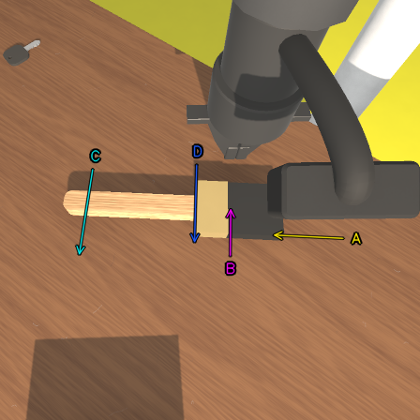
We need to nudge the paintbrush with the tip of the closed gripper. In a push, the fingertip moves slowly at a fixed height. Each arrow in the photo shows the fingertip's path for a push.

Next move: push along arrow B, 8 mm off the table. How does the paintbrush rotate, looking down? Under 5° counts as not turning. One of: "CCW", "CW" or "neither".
CCW
